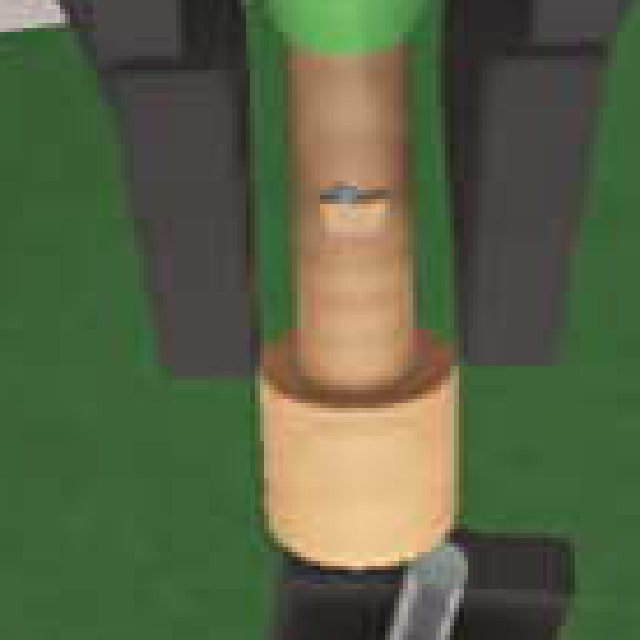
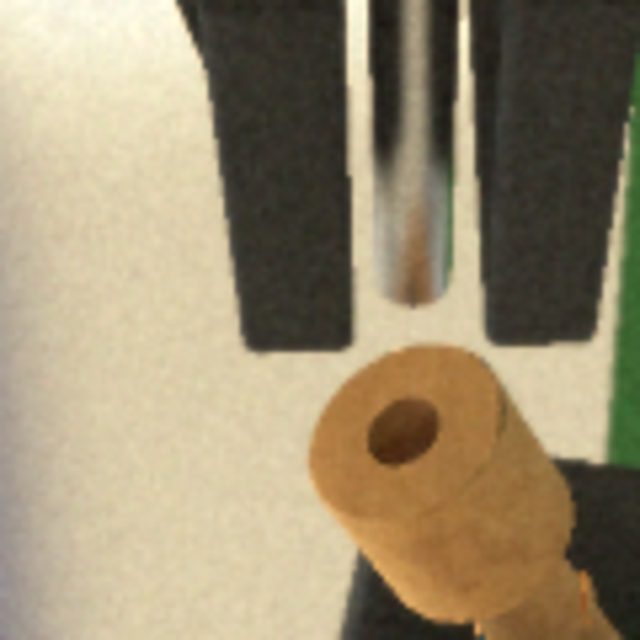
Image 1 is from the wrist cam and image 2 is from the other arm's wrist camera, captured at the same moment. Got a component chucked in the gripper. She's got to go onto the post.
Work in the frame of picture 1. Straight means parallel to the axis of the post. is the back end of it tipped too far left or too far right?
left
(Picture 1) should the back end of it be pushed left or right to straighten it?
right
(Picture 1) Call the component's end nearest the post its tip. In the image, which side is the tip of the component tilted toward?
Right
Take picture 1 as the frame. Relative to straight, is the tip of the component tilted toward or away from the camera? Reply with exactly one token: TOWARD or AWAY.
TOWARD
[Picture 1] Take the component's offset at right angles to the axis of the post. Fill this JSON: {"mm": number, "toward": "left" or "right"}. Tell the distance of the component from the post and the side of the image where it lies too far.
{"mm": 6.9, "toward": "left"}
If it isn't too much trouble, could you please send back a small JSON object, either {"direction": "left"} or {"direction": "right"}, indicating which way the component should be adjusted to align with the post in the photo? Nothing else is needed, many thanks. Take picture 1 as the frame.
{"direction": "right"}
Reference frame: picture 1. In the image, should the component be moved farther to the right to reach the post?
Yes
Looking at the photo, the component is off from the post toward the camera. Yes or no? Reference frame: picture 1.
Yes
